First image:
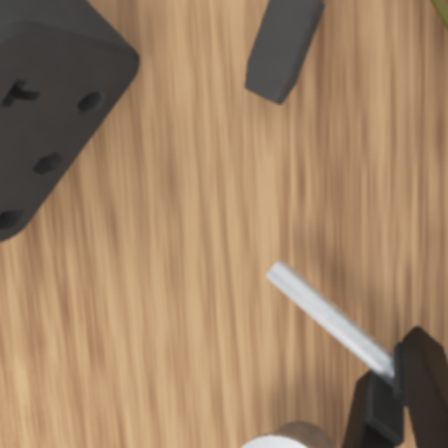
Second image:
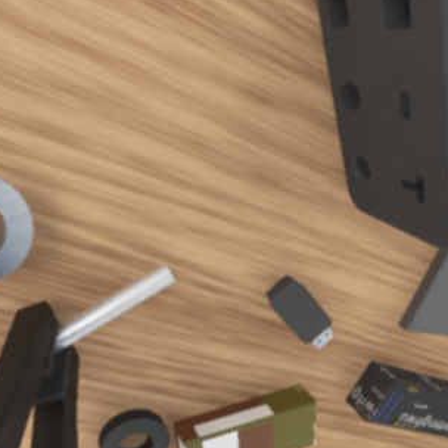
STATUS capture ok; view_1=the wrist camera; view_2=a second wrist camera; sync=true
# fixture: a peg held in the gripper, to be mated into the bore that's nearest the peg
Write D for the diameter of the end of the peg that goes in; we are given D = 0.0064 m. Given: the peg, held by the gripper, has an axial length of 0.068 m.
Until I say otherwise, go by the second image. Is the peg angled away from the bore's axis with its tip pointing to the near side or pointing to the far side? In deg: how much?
3° to the near side
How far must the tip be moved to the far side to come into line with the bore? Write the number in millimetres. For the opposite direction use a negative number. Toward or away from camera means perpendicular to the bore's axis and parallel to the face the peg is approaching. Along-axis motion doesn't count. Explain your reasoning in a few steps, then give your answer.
The second image: tip at (169, 272), bore at (360, 168)
The first image: tip at (274, 268), bore at (91, 103)
Let g be the gap along the axis, d the offset away from the second image's camera, and s the offset downward in the second image
s ≈ 2.4 mm
In the second image it looks 56.7 mm out along the axis: 0.87 g + 0.49 d = 56.7
In the first image it looks 4.2 mm across the axis (right is positive): 0.84 d + 0.54 s = 4.2
Solving: g = 63.2 mm, d = 3.5 mm
=> -3.5
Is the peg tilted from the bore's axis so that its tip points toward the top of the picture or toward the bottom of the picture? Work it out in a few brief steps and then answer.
Tip at (169, 272)
30 mm back along its center line: (82, 324)
If it were straight, that would be at (78, 317)
The difference has a component of 8.2 px toward the bottom of the picture
At about 3.38 px/mm, that's 8.2 / 3.38 = 2.4 mm
Its rear end leans asin(2.4 / 30) = 5° that way, so its tip points toward the top of the picture
=> up
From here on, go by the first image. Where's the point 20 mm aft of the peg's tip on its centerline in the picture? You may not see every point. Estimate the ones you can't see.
(333, 319)
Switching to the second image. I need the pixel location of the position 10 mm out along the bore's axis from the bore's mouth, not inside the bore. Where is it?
(330, 183)
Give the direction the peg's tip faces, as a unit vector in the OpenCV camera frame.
[0.86, -0.51, -0.03]
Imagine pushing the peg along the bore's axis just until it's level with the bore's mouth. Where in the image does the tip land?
(358, 178)
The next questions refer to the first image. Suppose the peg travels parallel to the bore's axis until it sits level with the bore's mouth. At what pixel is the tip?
(104, 93)
